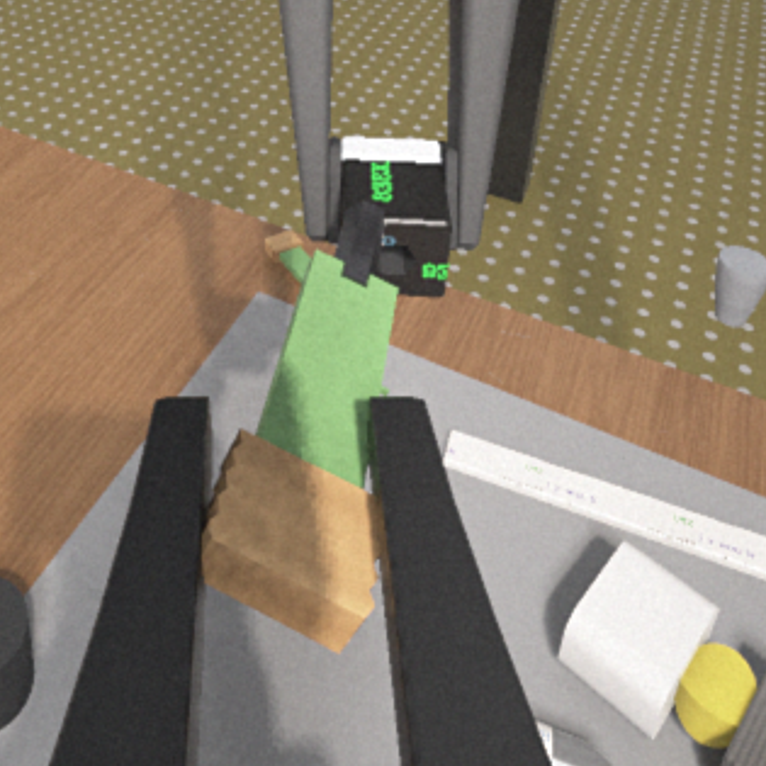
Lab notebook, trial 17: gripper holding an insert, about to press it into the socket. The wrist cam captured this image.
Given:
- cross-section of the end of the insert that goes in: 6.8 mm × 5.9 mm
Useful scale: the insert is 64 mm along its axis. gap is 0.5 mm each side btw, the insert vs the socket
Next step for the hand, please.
Swing the insert's tail end 10° right and 5° away from the camera, pivoting on its tip. Twist it 20° counterclockwise, as seen from its tail end. Shift the insert 4.2 mm right and 12.0 mm away from the camera. Then slide it straight in.
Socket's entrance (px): [394, 259]
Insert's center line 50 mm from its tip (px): [303, 478]
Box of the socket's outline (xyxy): [372, 244, 416, 275]
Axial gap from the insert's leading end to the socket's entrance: 2.6 mm
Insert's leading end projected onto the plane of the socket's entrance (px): [365, 206]
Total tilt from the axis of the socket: 11°
